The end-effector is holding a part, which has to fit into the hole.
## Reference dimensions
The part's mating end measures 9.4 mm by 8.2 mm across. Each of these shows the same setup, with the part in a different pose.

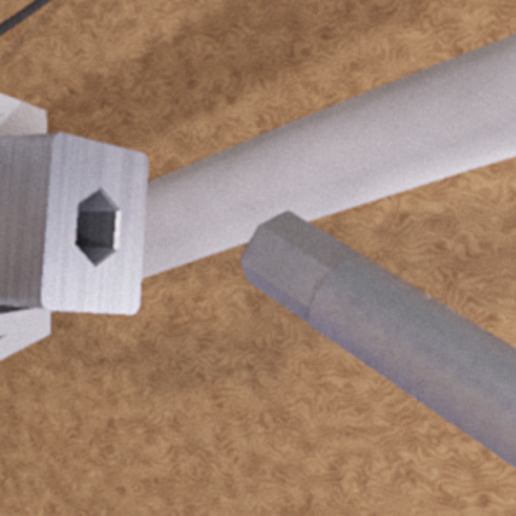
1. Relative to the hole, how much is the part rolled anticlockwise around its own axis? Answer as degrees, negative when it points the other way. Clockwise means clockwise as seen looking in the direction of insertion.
0
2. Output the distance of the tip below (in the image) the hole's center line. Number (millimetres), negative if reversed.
1.3

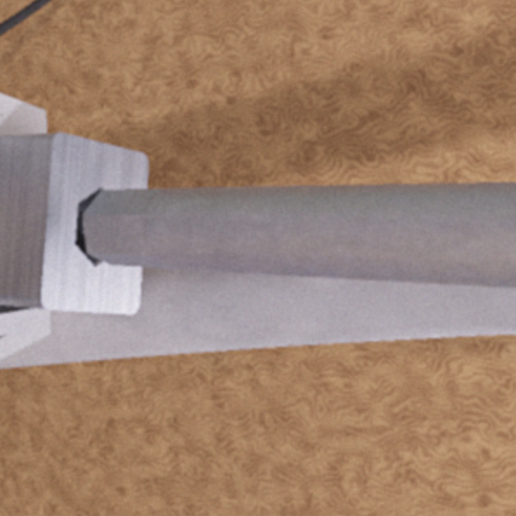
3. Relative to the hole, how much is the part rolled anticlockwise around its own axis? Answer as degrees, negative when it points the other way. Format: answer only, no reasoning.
16

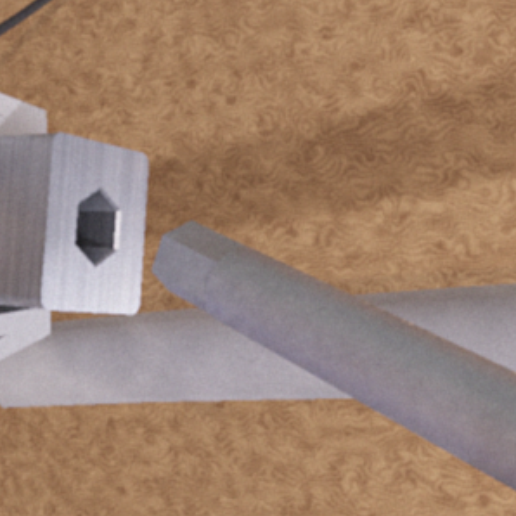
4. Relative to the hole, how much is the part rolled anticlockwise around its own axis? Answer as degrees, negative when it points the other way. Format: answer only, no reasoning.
2
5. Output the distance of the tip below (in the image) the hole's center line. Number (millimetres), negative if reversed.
3.0

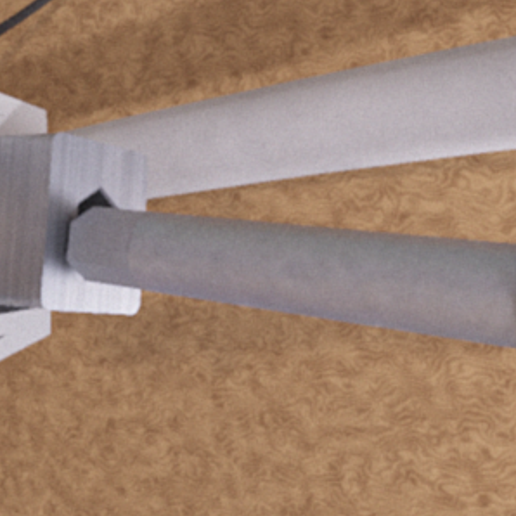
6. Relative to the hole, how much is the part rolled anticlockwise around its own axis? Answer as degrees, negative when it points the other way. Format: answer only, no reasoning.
0
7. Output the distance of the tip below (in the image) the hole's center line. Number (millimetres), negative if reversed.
2.1

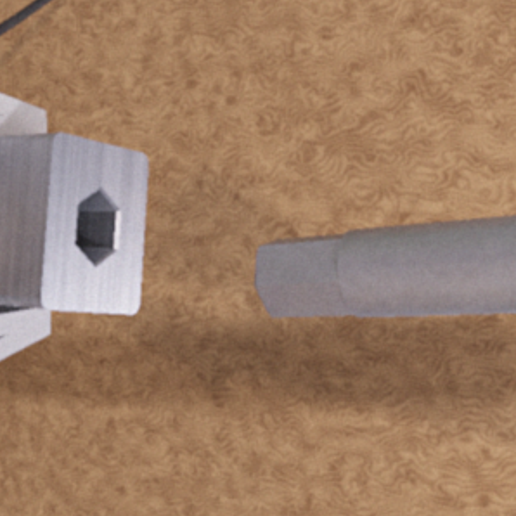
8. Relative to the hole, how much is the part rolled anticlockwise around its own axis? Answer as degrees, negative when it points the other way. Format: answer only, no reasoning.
-16
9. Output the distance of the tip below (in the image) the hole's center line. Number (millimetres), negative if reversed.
5.1

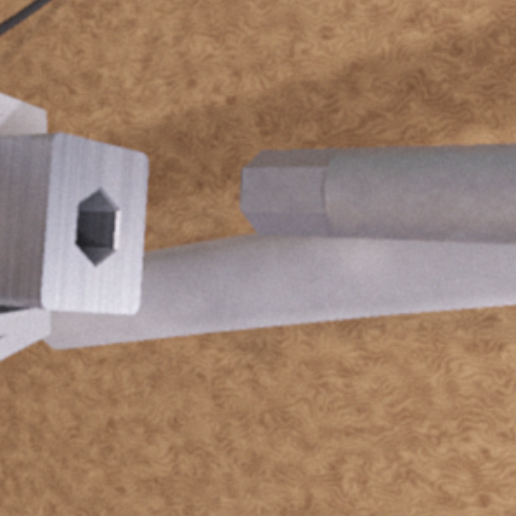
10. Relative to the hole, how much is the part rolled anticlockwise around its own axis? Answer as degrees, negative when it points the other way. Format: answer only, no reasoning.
2
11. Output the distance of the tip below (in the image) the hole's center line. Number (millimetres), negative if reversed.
-4.4

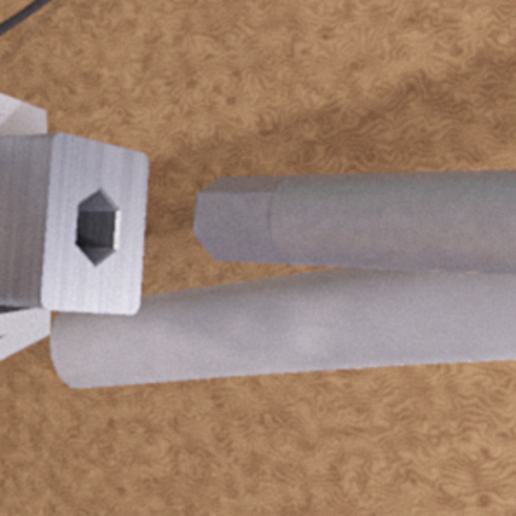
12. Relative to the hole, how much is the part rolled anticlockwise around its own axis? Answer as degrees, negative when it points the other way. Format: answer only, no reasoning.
0
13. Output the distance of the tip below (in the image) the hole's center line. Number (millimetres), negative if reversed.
-1.4
